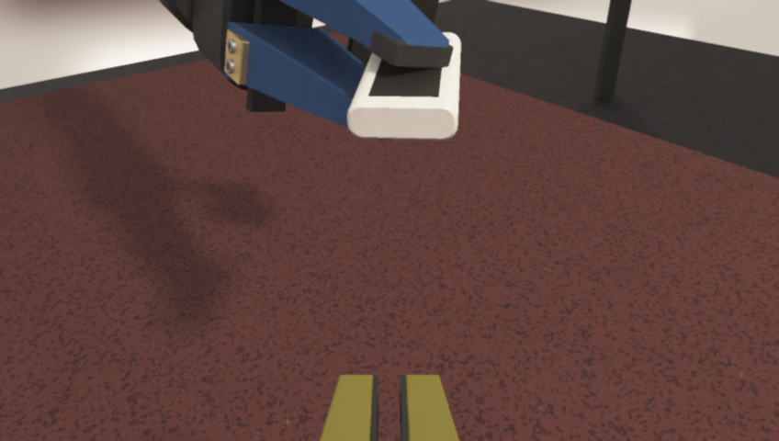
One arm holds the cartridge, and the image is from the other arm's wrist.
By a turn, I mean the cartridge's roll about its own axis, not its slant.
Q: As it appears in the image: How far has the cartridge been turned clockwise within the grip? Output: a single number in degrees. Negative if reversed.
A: -14
